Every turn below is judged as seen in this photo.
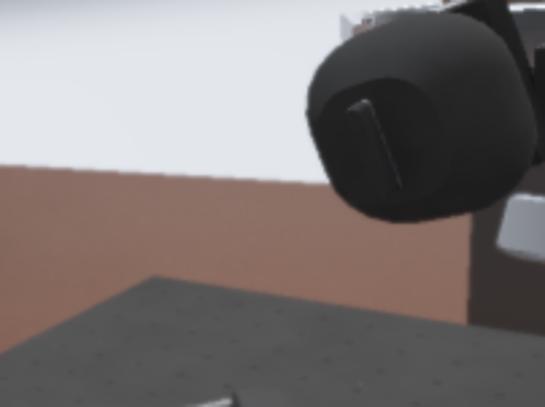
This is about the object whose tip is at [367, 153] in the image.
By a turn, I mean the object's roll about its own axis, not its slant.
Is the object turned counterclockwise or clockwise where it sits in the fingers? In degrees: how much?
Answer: Counterclockwise, 19 deg
